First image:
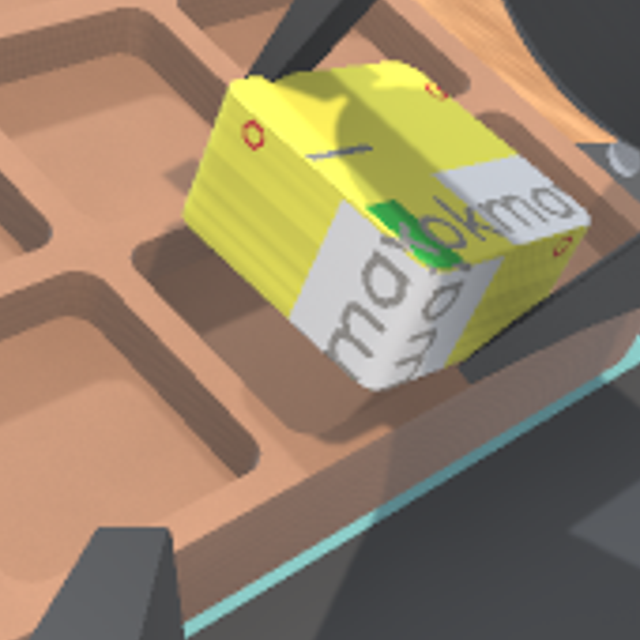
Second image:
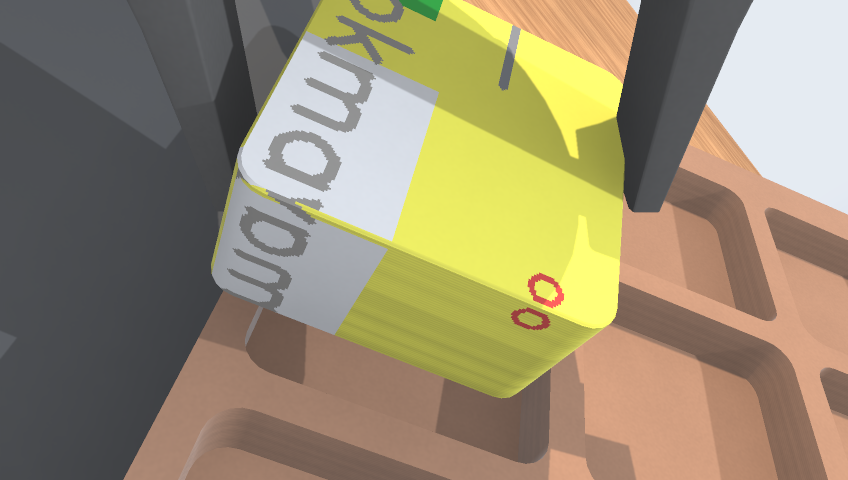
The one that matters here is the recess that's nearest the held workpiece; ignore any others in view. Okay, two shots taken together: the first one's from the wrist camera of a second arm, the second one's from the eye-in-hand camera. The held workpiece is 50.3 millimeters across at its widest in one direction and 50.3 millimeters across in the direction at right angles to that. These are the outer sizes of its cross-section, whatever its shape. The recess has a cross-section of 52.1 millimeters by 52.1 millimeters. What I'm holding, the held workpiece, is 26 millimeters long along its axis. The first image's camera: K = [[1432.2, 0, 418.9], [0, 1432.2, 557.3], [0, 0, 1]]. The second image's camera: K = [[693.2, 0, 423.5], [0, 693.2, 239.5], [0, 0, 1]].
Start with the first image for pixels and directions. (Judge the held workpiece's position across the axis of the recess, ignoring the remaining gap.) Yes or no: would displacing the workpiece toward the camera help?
No
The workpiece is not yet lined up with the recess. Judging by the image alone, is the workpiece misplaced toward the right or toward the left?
Toward the right
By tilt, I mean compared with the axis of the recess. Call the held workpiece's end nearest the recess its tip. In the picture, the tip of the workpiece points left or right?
left
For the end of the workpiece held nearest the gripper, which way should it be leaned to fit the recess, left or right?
left
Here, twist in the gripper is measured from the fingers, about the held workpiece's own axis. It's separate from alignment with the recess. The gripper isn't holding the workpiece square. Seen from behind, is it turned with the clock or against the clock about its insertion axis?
It's turned with the clock.
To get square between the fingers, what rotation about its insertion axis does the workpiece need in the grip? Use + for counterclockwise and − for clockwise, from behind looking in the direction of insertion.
13°
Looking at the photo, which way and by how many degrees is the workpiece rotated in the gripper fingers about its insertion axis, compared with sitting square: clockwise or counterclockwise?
clockwise, 13°
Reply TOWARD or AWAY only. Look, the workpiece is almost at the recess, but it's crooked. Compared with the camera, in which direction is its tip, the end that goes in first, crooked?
TOWARD
